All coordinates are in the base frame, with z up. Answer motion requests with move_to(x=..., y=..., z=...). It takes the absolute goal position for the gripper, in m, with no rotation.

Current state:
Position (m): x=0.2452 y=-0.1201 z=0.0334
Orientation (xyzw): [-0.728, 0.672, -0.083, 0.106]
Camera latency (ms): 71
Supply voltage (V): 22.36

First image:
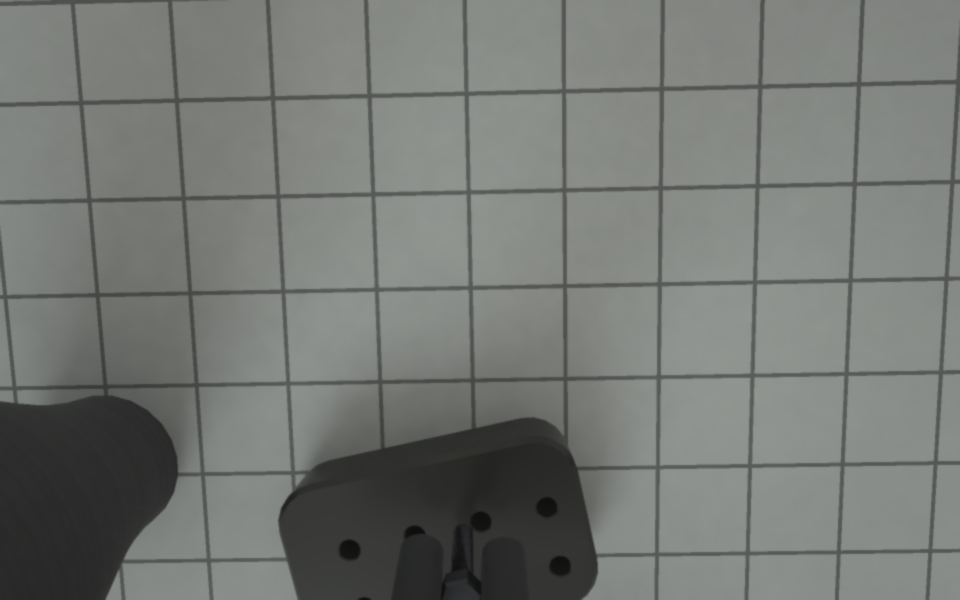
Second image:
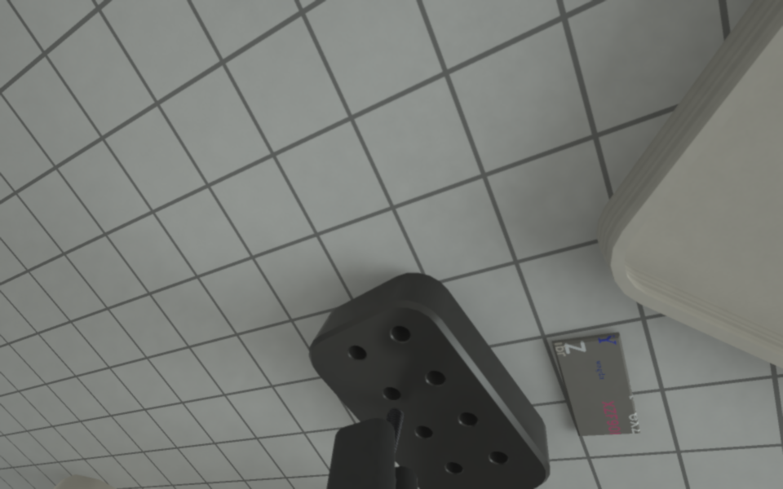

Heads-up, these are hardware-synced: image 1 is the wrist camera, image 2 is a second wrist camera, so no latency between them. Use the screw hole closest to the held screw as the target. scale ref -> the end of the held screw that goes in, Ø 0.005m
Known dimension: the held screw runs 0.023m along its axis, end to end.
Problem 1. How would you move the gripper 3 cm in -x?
move_to(x=0.2152, y=-0.1201, z=0.0334)
